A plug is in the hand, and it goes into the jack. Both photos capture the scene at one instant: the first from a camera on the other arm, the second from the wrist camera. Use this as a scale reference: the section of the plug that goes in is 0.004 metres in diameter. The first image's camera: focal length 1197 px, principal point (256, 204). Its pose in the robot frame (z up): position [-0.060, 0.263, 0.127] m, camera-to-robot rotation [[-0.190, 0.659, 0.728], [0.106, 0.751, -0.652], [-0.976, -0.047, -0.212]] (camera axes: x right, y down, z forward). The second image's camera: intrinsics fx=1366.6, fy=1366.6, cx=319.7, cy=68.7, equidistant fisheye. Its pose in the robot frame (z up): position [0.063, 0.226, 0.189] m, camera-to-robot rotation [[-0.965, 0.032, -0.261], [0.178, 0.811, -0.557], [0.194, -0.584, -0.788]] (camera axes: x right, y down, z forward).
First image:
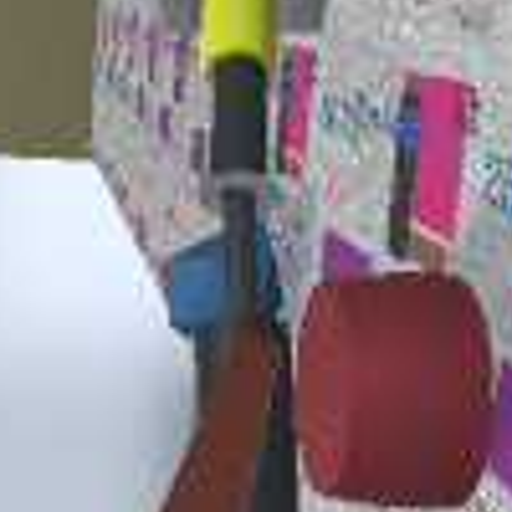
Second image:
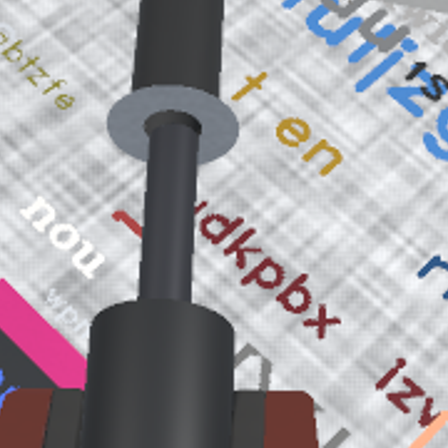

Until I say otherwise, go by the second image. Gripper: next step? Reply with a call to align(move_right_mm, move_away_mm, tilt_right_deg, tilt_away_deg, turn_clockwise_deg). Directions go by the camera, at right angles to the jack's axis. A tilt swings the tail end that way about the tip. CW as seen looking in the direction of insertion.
align(-0.2, 0.1, 0, -2, 0)
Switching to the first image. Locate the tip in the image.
(239, 199)
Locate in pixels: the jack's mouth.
(240, 196)
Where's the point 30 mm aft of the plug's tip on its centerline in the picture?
(247, 434)
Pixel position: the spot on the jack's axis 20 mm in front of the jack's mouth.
(240, 345)
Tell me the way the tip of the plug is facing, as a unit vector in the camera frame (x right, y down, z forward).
[-0.04, -0.85, 0.52]
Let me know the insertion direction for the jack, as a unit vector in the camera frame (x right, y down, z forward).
[-0.01, -0.85, 0.52]
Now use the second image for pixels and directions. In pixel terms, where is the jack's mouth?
(172, 127)
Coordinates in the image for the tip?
(174, 132)
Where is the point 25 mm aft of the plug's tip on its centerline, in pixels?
(157, 420)
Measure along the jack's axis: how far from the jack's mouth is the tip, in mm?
0.6 mm
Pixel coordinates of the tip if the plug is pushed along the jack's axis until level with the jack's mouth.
(174, 126)
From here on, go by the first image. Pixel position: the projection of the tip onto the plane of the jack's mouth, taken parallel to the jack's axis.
(239, 195)
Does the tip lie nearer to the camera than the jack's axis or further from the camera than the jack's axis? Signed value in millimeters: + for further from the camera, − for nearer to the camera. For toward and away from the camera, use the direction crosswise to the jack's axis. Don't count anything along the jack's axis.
-0.2
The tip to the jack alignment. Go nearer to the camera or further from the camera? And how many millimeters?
Further, 0.2 mm
